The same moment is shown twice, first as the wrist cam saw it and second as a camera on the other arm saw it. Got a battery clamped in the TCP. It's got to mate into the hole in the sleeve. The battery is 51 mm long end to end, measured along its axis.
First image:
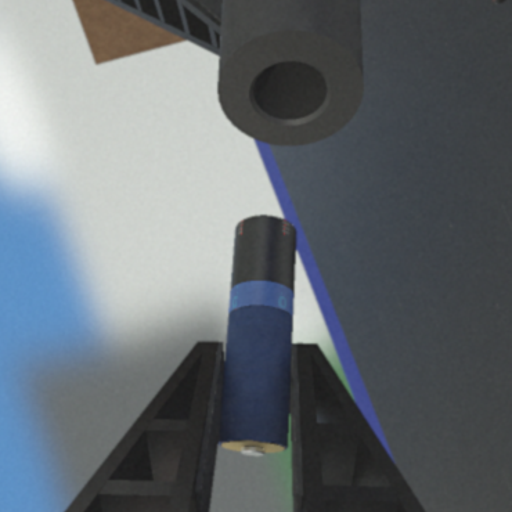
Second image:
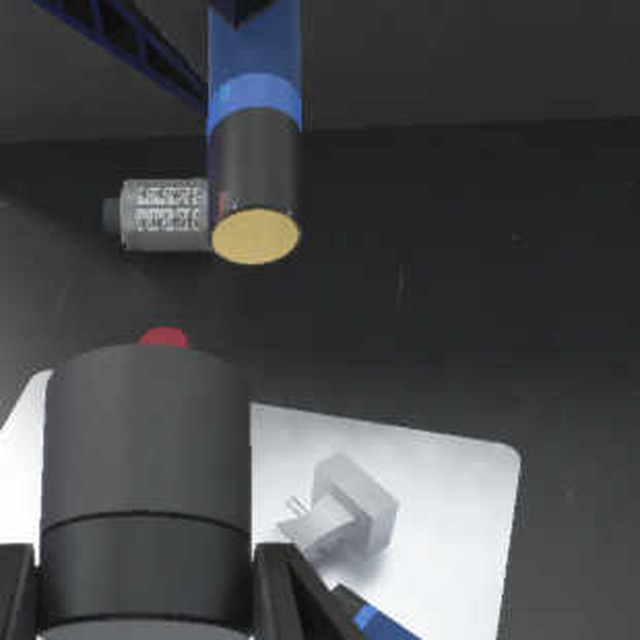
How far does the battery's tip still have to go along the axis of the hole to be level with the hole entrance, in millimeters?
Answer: 23 mm
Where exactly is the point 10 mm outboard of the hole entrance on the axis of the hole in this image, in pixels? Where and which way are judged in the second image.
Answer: [149, 338]
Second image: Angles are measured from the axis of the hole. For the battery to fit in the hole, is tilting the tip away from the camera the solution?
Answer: No
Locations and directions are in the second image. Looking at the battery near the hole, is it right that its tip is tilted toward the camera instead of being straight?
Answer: No
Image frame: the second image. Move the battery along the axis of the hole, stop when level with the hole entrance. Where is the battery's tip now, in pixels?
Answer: [256, 378]
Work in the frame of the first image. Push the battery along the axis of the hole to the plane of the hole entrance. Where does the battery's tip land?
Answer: [268, 148]
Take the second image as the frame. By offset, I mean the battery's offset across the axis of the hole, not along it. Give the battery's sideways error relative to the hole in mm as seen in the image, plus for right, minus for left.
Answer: +16 mm
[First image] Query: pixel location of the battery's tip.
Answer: [266, 231]
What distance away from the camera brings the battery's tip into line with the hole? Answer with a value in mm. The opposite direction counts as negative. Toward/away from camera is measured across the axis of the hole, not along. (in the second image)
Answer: 6
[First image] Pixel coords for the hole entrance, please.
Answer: [290, 95]
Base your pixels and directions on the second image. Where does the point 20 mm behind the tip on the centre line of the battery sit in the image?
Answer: [254, 121]
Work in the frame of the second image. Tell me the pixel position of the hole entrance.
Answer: [148, 397]
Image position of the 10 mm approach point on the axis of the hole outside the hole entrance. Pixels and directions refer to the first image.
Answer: [289, 134]
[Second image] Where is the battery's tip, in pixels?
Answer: [254, 238]
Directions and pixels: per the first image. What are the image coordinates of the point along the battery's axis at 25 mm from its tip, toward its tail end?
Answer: [259, 332]
